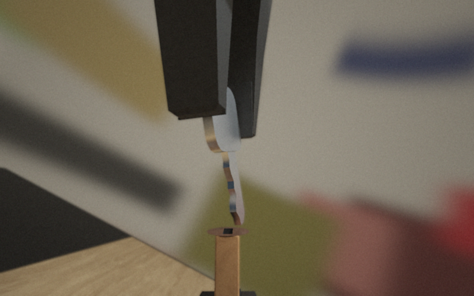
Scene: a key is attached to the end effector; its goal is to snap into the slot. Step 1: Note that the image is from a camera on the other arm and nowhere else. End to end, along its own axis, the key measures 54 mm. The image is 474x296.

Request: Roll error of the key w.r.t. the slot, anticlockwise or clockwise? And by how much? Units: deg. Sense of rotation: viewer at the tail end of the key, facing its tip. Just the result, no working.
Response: clockwise, 20°
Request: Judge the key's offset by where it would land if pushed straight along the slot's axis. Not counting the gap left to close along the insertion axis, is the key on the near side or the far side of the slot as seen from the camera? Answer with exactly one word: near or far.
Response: far
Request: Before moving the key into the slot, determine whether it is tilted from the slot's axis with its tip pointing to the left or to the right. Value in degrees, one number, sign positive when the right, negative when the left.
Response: 9
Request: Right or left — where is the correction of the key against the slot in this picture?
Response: Left
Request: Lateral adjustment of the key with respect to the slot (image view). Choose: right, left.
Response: Left
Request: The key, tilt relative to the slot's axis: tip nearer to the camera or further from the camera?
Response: further
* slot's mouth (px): (228, 231)
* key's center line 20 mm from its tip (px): (231, 171)
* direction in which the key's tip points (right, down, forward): [0.15, 0.99, -0.05]
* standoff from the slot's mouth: 2 mm
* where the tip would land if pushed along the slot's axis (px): (239, 228)
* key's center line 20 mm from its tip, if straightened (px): (239, 170)
